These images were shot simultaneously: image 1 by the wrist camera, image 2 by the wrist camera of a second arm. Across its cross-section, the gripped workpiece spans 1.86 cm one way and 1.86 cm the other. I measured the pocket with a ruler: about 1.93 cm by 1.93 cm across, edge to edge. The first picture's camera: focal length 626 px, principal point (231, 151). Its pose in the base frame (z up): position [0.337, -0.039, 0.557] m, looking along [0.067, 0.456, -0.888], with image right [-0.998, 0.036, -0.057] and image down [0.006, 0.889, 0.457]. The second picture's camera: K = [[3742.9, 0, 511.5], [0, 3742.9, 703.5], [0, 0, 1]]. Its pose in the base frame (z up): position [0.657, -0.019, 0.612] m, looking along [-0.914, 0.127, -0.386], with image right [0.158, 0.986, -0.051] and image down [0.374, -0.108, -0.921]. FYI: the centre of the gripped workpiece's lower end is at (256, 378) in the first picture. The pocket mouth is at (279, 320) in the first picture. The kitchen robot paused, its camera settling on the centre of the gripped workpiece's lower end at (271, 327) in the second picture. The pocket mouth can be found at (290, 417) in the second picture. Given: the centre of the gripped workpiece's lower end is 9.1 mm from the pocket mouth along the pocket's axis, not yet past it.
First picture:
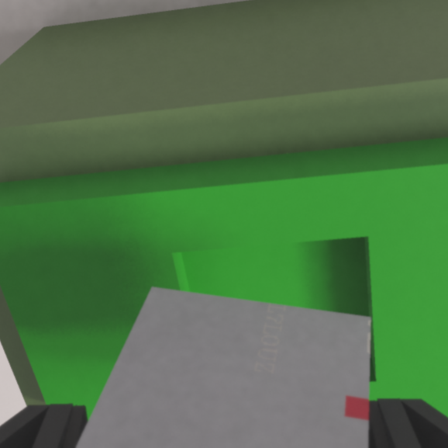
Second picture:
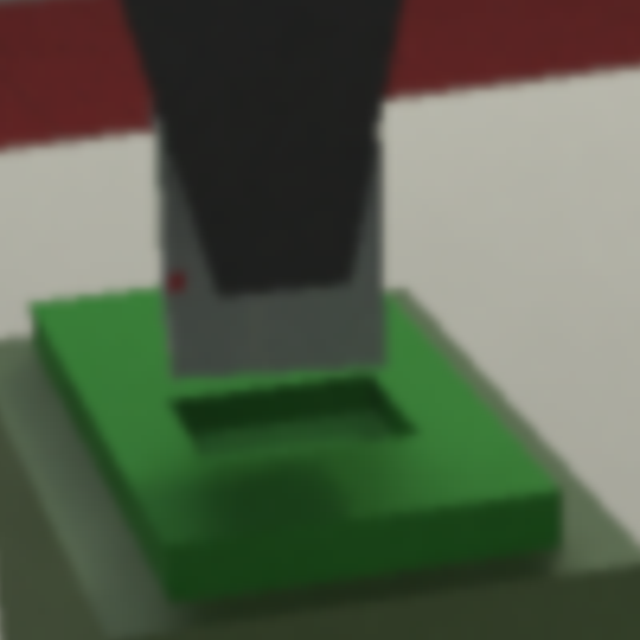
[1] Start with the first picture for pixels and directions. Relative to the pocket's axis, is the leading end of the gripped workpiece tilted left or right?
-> Right

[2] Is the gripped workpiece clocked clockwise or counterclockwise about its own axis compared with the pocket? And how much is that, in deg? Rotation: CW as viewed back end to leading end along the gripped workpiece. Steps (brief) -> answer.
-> Across its leading end, its midline runs from (158, 363) to (360, 395)
Matched to the pocket, that would run from (160, 372) to (360, 385)
So it's rolled about 8° clockwise
=> 8° clockwise

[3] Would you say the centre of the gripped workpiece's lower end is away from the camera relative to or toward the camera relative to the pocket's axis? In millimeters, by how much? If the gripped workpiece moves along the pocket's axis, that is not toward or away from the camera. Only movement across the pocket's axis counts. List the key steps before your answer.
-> The first picture: leading end at (256, 378), pocket at (279, 320)
The second picture: leading end at (271, 327), pocket at (290, 417)
Let g be the gap along the axis, d the offset away from the first picture's camera, and s the offset to the right in the first picture
s ≈ -2.2 mm
In the first picture it looks 5.2 mm out along the axis: 0.67 g + 0.74 d + 0.02 s = 5.2
In the second picture it looks 8.0 mm out along the axis: 0.95 g + 0.02 d + 0.31 s = 8.0
Solving: g = 9.2 mm, d = -1.2 mm
=> 1.2 mm toward

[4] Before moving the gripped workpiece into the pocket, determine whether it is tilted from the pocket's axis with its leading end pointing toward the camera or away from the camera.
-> Toward

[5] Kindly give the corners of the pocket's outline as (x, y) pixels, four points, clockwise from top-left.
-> (171, 252), (368, 236), (376, 381), (203, 391)

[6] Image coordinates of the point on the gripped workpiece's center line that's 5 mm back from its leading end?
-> (246, 425)

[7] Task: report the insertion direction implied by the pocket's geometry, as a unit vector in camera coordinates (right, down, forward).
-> [0.06, -0.46, 0.89]

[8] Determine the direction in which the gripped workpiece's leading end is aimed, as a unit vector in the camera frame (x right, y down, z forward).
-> [0.21, -0.48, 0.85]

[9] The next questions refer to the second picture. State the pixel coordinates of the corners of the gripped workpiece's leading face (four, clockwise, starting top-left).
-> (160, 289), (365, 278), (386, 367), (171, 379)

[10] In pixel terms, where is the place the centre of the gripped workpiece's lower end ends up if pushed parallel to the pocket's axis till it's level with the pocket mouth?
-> (279, 425)

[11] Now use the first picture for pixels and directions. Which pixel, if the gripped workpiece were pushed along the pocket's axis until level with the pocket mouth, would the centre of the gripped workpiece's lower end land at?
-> (258, 310)
